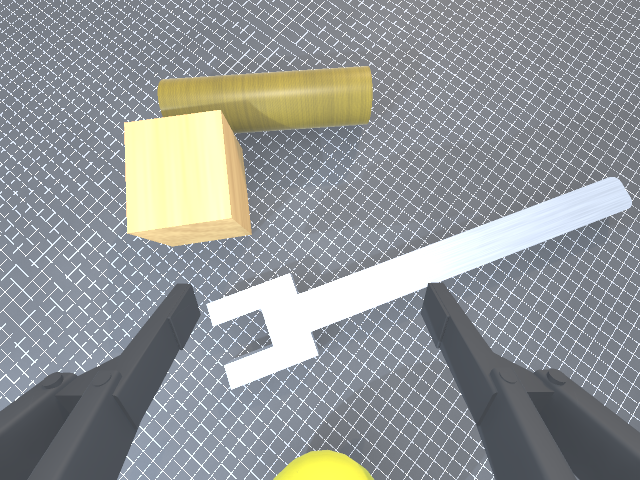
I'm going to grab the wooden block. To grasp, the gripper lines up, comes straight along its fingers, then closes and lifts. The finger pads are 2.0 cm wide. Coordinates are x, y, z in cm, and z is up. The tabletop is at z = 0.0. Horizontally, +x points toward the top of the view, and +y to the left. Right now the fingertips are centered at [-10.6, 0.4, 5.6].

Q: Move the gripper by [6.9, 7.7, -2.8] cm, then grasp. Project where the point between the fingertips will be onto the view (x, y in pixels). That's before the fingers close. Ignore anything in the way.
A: [190, 186]

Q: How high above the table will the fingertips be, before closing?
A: 2.8 cm

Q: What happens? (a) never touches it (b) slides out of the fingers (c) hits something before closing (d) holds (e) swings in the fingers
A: d

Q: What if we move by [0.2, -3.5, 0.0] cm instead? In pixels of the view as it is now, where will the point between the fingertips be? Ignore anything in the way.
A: [381, 293]

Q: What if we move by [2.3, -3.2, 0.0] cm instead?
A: [374, 251]

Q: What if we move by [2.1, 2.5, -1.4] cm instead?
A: [266, 258]

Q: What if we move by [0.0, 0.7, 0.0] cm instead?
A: [296, 299]
